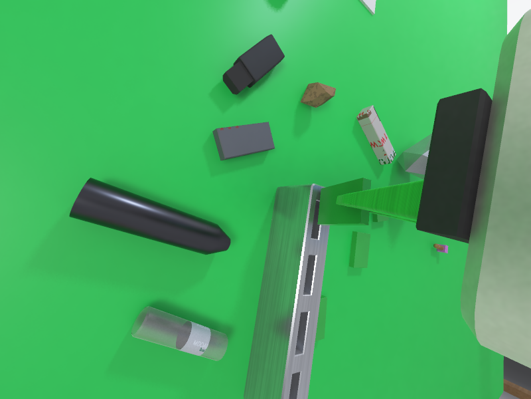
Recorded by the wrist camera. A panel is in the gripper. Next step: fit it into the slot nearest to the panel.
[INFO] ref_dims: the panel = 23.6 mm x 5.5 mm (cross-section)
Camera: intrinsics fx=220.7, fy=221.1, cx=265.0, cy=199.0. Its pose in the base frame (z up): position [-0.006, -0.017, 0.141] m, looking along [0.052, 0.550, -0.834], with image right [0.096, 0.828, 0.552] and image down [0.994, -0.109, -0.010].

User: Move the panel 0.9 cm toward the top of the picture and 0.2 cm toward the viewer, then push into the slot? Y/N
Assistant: No. That move goes the wrong way. Swing the panel's rear end 5° toward the bottom of the picture and 12° away from the viewer, pivoting on its tip. Shift the panel 0.9 cm toward the bottom of the picture and 0.2 cm toward the viewer. Then slide it straight in.

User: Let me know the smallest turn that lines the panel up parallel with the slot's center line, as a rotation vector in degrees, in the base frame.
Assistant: [-10, 7, 0]

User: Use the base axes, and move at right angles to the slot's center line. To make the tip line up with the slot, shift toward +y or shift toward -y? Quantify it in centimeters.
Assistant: -y, 0.3 cm

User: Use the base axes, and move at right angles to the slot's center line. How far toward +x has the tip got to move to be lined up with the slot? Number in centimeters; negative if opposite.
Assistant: 0.8

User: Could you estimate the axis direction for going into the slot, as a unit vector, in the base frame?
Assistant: [0.00, 0.00, -1.00]

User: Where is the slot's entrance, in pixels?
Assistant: (317,219)

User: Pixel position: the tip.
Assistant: (322,206)

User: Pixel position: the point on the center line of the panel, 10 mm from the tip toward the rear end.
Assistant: (332,205)

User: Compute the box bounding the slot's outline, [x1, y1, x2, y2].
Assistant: [311, 200, 323, 239]

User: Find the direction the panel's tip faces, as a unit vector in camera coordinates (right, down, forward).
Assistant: [-0.38, 0.11, 0.92]

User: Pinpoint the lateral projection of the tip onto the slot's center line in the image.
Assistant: (320,220)

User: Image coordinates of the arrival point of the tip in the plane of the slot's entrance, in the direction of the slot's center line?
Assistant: (320,206)
